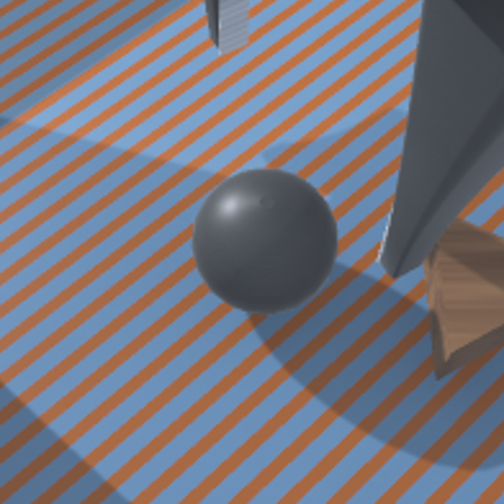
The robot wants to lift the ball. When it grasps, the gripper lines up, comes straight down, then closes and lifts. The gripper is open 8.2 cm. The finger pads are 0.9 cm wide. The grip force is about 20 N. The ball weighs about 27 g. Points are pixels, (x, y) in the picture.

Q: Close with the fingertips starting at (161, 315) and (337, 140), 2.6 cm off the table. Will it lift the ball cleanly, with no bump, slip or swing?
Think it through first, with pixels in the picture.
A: Way in: clear.
The fingers overlap it by 1.8 cm from their tips.
Width at the pads: 4.2 cm
Once gripped, the pads press on it about 10° from head-on.
Weight: about 27 g
Center of mass: (264, 241), 0.5 cm horizontally from the middle of where it's gripped
The pads can hold that.
Answer: Yes
